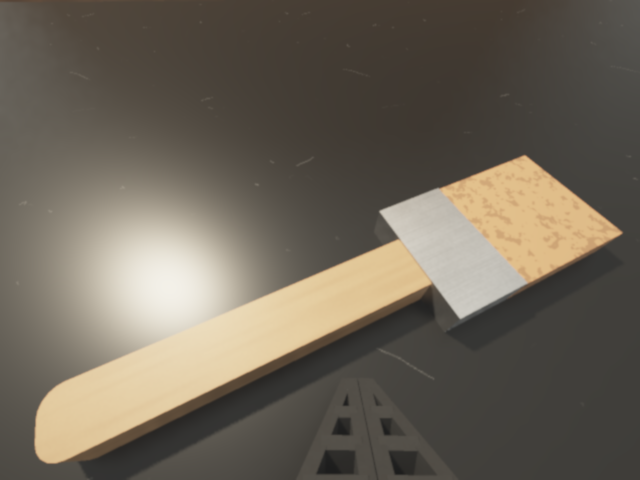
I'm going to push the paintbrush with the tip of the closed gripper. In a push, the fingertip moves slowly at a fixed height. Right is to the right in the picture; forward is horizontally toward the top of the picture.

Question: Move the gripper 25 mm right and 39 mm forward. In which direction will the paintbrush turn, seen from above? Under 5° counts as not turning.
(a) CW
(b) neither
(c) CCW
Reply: b

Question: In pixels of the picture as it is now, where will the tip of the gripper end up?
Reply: [420, 264]
